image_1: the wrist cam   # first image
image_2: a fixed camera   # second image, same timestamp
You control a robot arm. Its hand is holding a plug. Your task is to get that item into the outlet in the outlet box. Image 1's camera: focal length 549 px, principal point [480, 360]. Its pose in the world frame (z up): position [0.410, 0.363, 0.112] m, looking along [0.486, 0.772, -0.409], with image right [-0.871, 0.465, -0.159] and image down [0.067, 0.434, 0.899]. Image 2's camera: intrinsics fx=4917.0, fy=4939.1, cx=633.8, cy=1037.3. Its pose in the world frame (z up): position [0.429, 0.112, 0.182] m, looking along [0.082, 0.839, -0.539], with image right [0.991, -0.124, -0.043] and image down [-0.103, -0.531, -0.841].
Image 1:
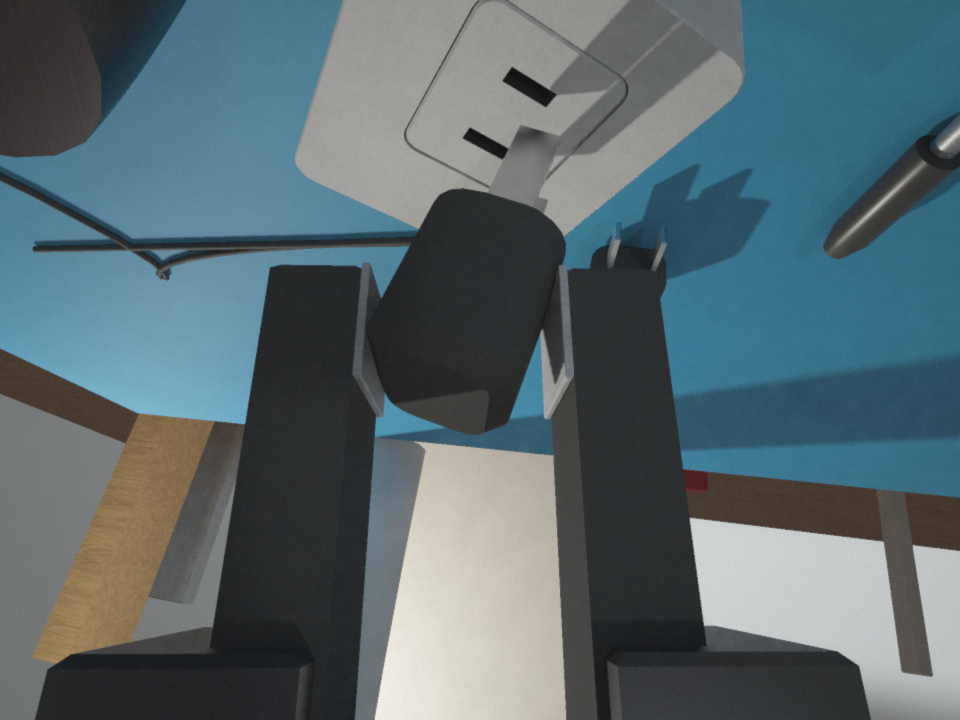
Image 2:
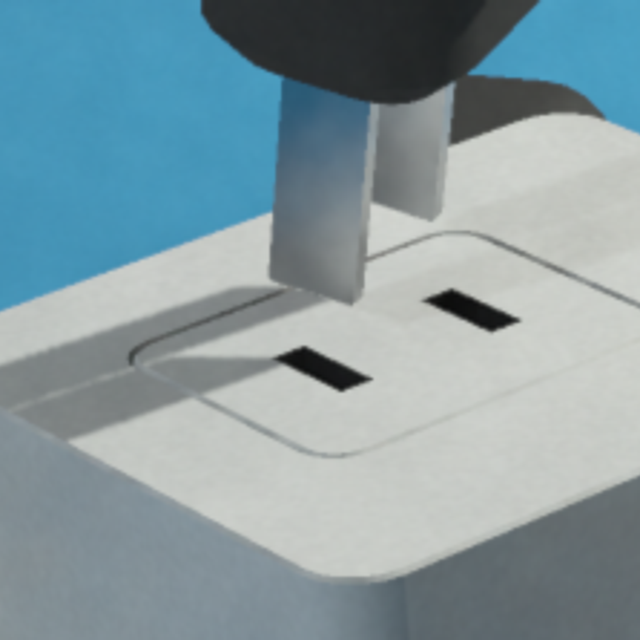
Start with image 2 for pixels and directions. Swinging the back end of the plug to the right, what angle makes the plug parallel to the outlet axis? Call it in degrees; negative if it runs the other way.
-8
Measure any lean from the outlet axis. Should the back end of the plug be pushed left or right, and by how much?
Left, 8°
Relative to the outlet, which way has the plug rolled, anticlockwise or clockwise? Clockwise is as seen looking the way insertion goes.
Anticlockwise
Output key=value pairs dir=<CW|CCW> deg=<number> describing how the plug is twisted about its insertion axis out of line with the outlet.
dir=CCW deg=27
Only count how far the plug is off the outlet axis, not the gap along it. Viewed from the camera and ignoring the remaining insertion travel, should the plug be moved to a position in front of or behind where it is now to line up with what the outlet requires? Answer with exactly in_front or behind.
in_front
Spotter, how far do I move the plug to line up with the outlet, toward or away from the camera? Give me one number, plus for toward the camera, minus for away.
+7.4 mm
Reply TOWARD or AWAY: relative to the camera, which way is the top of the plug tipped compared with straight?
TOWARD
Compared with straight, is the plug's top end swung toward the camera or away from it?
The top end is swung toward the camera.
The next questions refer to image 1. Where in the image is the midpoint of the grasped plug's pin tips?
[535, 166]
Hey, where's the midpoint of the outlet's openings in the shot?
[506, 117]
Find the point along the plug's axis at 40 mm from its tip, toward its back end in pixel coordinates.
[440, 381]
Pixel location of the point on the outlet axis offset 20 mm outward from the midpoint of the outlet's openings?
[486, 223]
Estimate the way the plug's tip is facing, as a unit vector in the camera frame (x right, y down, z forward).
[0.34, -0.83, 0.45]
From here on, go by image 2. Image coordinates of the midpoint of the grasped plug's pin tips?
[355, 249]
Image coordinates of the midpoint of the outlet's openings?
[397, 339]
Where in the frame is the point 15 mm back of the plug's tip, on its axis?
[372, 51]
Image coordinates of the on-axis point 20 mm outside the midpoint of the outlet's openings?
[376, 53]
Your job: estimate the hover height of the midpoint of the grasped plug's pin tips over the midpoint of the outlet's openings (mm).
3.4 mm
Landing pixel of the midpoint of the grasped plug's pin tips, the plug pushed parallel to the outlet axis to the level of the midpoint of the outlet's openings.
[359, 296]
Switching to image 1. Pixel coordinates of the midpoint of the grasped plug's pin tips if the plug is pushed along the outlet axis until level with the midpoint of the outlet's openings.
[537, 150]
